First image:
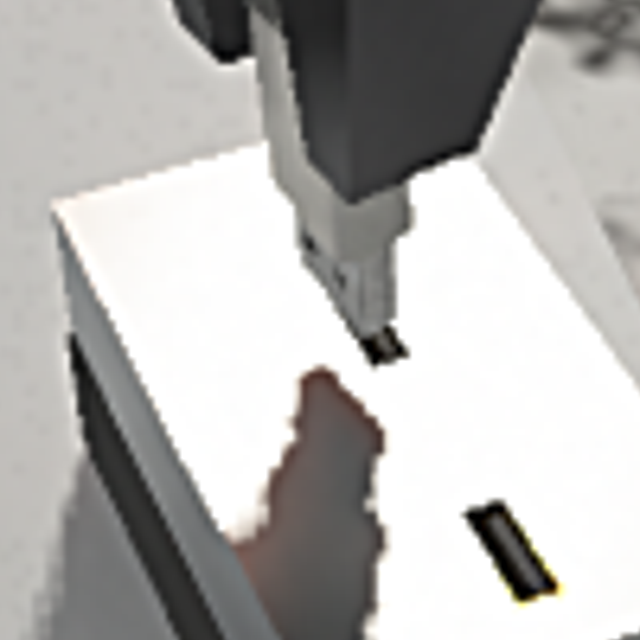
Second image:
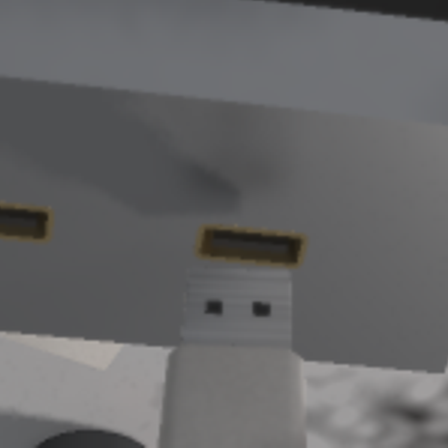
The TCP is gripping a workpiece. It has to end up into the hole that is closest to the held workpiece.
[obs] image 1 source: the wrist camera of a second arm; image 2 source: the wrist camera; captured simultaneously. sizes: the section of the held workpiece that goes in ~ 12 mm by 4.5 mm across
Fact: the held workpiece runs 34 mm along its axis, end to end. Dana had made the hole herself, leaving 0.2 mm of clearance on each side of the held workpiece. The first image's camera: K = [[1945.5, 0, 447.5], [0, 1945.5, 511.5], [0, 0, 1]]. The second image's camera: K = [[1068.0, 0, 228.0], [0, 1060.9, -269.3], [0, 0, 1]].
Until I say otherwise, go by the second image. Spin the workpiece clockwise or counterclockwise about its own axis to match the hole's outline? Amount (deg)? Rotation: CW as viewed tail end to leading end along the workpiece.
Clockwise, 8°

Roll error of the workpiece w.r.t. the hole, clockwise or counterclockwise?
Counterclockwise

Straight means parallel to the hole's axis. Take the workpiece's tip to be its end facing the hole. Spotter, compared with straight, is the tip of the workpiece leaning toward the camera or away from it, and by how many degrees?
Away from the camera, 6°

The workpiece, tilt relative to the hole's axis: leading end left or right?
Right

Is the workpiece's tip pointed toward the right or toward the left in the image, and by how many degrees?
Toward the right, 2°

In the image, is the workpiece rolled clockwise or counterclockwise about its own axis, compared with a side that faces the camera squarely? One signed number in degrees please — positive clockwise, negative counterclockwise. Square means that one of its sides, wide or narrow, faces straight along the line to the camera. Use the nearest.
-1

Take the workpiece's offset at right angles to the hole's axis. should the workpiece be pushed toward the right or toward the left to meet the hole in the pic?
toward the right

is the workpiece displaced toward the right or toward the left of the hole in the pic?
toward the left

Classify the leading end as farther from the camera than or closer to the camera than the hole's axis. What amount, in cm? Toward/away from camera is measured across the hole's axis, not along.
Closer, 0.34 cm
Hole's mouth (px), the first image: (367, 324)
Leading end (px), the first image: (348, 291)
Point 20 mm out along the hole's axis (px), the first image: (371, 173)
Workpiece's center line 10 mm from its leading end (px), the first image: (342, 220)
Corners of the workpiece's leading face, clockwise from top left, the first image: (296, 262), (335, 242), (401, 320), (362, 340)
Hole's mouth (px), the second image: (250, 246)
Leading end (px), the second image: (239, 282)
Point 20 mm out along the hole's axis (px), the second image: (254, 403)
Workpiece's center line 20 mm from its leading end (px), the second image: (232, 445)
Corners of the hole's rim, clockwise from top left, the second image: (204, 227), (302, 237), (296, 264), (199, 254)
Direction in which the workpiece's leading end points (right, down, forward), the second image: [0.04, -0.33, 0.94]
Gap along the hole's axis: 0.78 cm
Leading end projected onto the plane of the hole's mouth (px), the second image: (238, 226)
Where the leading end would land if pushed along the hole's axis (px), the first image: (347, 346)

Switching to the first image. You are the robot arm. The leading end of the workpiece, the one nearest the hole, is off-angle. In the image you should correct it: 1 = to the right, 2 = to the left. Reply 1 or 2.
2

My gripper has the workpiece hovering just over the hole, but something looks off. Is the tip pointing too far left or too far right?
Too far right.

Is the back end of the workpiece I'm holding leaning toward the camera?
Yes.

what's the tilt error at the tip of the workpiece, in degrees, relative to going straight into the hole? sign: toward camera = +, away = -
-5°
